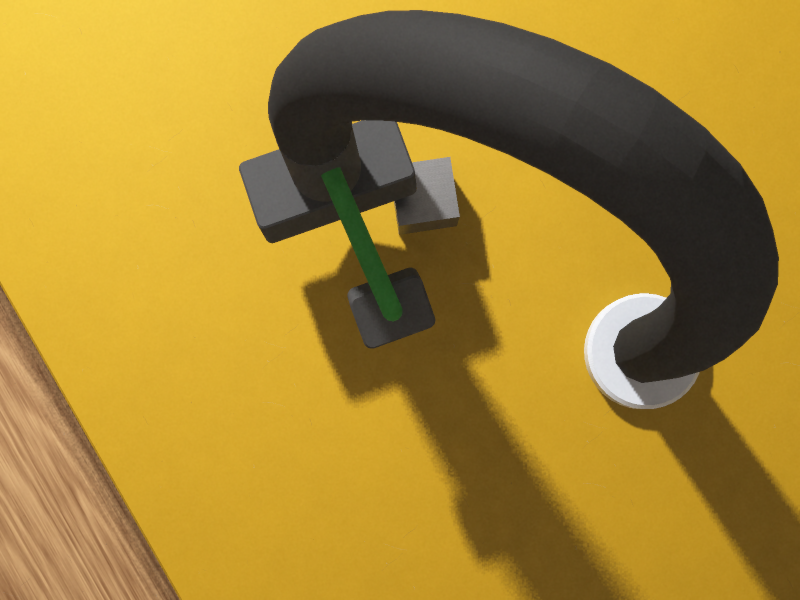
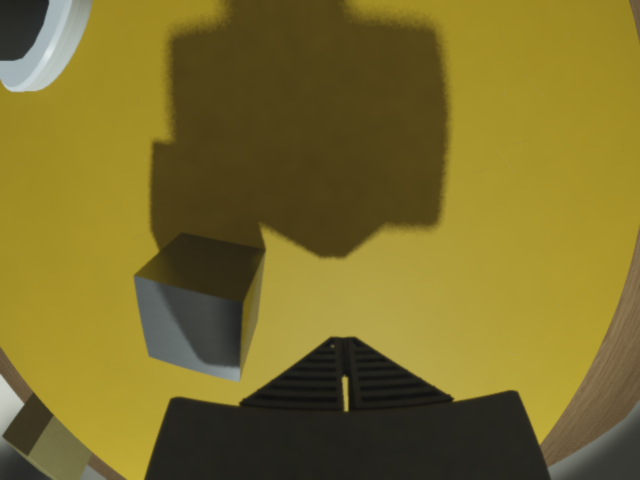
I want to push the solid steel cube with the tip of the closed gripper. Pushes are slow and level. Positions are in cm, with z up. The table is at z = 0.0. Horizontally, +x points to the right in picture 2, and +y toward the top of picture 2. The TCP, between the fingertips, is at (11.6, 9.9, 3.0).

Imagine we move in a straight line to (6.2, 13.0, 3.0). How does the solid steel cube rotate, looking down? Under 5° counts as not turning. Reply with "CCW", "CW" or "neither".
CCW

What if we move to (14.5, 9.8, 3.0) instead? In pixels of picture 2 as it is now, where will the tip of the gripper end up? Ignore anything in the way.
(401, 339)
